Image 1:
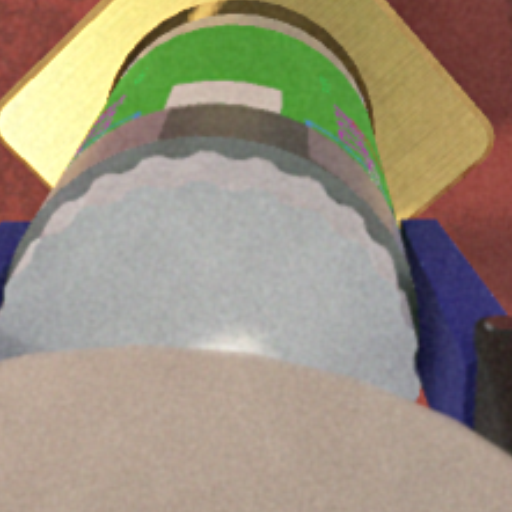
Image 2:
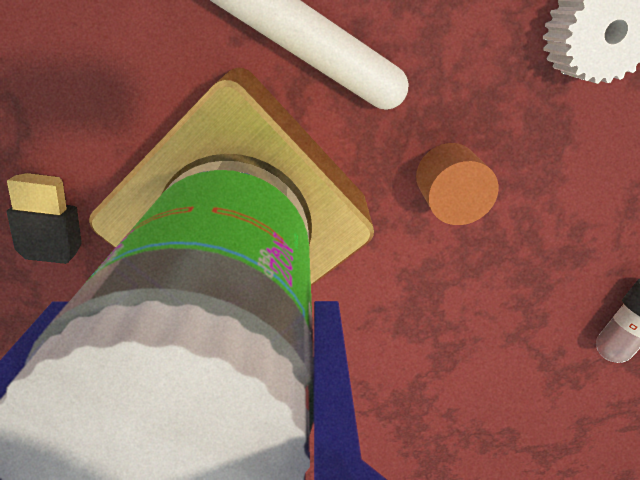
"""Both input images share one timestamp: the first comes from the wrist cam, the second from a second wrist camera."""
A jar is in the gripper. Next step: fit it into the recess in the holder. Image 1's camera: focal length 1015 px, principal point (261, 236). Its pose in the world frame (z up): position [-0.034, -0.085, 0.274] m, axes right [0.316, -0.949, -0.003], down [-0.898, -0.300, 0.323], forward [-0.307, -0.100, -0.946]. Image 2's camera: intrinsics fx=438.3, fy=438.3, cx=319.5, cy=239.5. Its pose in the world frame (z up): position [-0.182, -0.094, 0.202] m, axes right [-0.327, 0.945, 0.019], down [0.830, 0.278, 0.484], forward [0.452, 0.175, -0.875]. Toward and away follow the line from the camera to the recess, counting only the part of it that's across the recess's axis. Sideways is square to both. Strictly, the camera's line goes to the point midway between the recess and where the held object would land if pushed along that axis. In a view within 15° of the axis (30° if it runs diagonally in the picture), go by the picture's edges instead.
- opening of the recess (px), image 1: (238, 137)
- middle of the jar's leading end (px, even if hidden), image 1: (238, 145)
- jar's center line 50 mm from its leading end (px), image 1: (226, 225)
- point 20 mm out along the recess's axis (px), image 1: (236, 158)
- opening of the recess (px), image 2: (235, 228)
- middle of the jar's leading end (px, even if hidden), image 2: (233, 233)
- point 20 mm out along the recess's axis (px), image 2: (227, 251)
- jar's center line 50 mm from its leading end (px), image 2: (210, 299)
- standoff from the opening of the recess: 5.9 mm
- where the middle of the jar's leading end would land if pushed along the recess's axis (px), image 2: (235, 226)
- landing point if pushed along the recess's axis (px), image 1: (238, 139)

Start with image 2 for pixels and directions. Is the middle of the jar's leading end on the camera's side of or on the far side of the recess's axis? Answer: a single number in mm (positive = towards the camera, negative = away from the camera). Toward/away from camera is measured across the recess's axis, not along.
0.5

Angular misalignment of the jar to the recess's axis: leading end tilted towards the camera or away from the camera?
away

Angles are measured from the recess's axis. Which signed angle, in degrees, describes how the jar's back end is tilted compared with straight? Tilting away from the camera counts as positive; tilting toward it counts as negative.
-4°

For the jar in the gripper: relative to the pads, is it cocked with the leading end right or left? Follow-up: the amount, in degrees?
left, 2 degrees

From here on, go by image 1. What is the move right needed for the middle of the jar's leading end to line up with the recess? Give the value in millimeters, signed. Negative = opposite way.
0.0
